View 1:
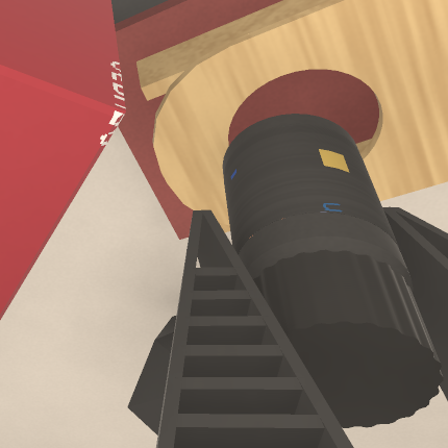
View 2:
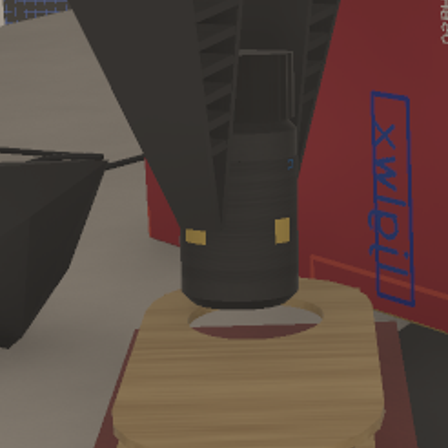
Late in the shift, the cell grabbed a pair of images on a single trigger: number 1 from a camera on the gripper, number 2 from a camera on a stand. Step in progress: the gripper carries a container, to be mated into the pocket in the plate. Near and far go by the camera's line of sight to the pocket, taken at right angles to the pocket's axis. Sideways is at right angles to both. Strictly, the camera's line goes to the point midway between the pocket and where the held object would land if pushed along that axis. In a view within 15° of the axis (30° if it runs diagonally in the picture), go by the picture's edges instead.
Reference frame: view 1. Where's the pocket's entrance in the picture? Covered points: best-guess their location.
[303, 131]
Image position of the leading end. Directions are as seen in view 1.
[287, 158]
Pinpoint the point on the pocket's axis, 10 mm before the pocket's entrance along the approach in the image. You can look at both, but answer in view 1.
[320, 164]
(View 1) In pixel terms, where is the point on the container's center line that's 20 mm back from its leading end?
[307, 235]
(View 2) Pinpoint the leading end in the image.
[239, 299]
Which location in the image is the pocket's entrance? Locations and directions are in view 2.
[255, 317]
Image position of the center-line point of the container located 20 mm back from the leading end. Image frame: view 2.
[238, 193]
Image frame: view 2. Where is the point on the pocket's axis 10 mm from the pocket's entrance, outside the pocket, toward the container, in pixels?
[253, 264]
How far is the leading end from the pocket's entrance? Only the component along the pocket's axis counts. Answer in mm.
2.1 mm
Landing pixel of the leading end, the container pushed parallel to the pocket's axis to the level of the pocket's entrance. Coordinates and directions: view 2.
[240, 310]
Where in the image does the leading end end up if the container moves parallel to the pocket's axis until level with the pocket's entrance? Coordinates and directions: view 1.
[284, 152]
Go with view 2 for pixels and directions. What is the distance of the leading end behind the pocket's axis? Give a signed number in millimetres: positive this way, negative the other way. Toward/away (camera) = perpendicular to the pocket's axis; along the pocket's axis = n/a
4.4
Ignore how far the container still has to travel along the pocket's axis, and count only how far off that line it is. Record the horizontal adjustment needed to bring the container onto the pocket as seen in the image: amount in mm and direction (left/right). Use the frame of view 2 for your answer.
2.8 mm right
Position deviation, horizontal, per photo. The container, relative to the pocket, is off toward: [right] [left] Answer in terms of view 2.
Left
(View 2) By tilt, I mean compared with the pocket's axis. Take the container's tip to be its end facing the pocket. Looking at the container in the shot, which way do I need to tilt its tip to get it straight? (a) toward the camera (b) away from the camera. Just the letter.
b
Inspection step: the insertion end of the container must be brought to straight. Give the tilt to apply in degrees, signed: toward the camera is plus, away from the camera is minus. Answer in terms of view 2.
-5°
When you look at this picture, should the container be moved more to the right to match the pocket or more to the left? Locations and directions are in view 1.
right
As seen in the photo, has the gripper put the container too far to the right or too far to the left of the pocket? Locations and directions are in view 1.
It has put it too far to the left.
